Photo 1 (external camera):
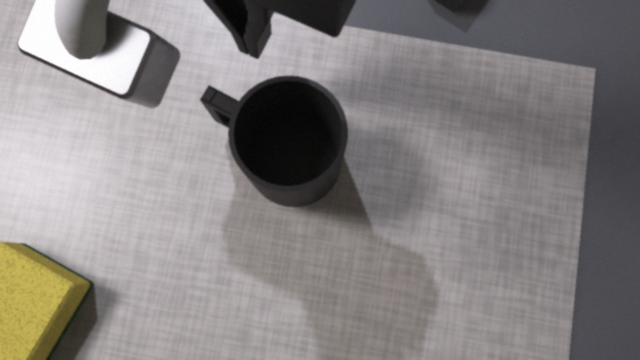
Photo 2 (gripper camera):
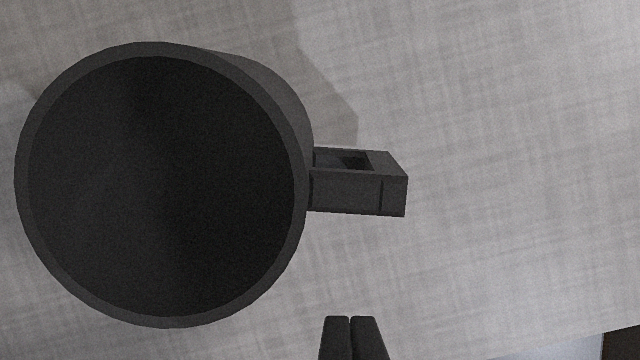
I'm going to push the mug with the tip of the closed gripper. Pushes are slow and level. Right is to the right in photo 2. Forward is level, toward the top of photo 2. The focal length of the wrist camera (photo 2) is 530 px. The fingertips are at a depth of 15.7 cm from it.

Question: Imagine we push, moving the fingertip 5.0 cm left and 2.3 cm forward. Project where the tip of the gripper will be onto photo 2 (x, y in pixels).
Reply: (177, 276)

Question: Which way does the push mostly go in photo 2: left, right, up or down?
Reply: left

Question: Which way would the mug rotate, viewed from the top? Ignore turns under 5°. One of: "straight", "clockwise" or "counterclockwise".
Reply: clockwise

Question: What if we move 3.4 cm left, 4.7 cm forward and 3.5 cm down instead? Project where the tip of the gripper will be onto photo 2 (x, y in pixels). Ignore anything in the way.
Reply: (246, 172)

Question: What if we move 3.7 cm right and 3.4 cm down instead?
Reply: (449, 302)

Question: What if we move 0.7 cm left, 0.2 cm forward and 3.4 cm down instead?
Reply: (326, 296)

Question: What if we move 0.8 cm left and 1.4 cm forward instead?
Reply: (322, 307)
